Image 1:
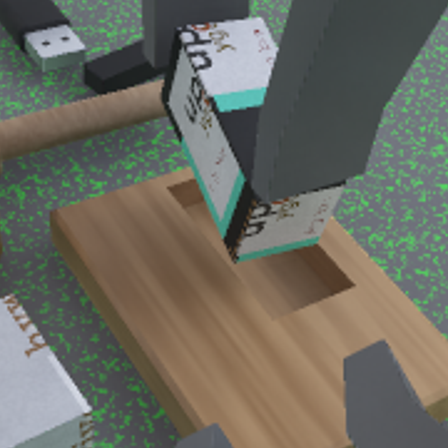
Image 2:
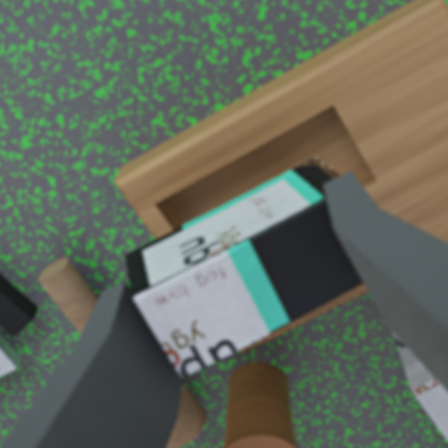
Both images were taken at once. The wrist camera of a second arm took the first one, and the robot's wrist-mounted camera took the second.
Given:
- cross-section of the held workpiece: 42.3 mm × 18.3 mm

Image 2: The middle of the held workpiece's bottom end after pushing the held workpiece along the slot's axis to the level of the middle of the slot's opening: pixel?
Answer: (240, 215)

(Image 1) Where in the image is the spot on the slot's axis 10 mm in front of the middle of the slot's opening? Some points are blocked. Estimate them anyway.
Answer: (261, 199)

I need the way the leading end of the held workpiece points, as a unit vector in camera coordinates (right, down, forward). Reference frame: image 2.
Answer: [-0.22, -0.17, 0.96]

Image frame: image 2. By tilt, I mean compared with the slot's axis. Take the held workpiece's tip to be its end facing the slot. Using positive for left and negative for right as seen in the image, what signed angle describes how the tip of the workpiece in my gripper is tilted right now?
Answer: 13°

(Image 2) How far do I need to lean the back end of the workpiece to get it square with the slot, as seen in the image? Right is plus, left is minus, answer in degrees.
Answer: -13°

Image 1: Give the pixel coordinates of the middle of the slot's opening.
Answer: (257, 235)

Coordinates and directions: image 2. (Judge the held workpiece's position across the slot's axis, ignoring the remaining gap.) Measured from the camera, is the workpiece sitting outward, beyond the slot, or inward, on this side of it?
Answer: Outward

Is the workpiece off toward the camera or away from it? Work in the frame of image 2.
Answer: away

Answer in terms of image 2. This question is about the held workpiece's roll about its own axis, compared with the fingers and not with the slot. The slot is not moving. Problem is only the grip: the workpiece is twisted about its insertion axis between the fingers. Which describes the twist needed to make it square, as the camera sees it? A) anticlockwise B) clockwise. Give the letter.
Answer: A

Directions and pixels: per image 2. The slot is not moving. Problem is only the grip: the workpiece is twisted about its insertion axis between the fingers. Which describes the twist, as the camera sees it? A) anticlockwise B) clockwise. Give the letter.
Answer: B

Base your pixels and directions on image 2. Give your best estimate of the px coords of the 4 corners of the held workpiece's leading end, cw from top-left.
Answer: (127, 254), (313, 159), (345, 231), (167, 324)

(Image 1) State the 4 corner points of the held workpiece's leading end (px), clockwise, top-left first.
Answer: (162, 100), (237, 88), (313, 243), (234, 262)

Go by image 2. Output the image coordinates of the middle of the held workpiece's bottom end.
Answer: (239, 243)

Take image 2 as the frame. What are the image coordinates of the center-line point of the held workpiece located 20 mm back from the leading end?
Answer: (263, 281)

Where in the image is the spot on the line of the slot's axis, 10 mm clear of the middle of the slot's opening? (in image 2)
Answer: (266, 213)

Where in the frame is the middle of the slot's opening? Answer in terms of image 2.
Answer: (265, 193)

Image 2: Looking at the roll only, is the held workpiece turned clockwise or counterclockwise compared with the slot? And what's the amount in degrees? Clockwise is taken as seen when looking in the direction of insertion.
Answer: Clockwise, 7°

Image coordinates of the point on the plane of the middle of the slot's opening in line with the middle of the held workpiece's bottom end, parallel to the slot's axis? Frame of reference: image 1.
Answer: (232, 216)

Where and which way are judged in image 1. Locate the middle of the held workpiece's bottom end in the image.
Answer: (236, 170)

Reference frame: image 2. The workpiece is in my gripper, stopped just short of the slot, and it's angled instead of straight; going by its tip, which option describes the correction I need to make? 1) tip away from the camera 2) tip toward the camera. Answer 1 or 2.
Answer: 2

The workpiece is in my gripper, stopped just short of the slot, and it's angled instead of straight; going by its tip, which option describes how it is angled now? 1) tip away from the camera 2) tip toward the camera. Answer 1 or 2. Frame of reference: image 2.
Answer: 1
